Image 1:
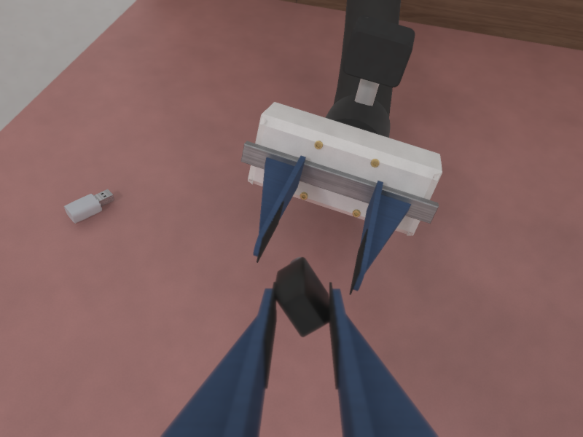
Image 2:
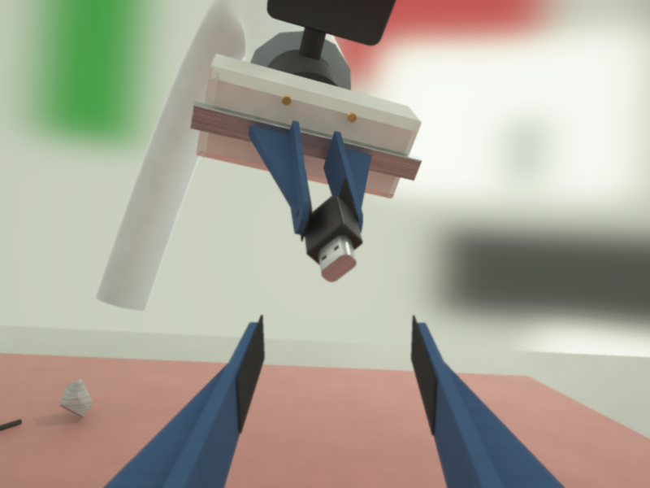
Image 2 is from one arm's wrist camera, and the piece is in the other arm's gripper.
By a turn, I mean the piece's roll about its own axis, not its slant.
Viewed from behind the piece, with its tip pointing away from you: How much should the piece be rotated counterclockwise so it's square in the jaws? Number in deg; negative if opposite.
-32
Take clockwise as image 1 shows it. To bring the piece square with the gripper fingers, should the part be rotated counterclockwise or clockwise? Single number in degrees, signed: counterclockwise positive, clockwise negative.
-32
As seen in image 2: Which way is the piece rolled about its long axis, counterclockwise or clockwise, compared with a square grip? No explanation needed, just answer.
Clockwise
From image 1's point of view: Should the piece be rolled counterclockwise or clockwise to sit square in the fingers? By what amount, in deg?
32 degrees clockwise
